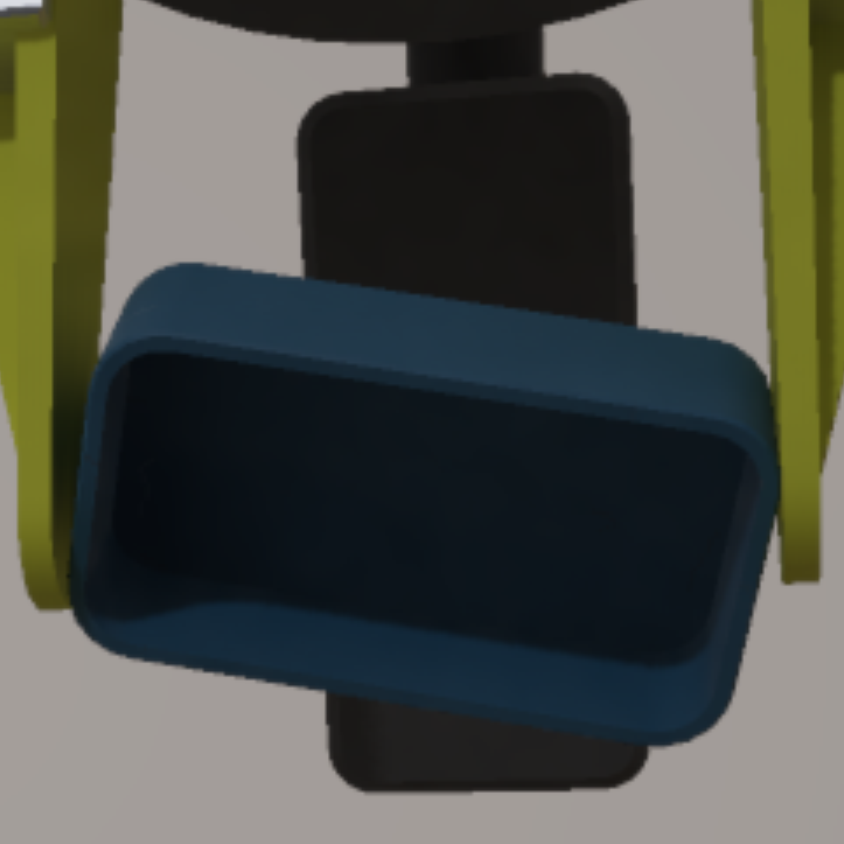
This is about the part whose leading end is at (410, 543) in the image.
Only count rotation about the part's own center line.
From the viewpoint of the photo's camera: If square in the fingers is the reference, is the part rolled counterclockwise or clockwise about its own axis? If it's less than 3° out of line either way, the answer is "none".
clockwise

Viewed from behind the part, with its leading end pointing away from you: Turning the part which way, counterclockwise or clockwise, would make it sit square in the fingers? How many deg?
clockwise, 13°
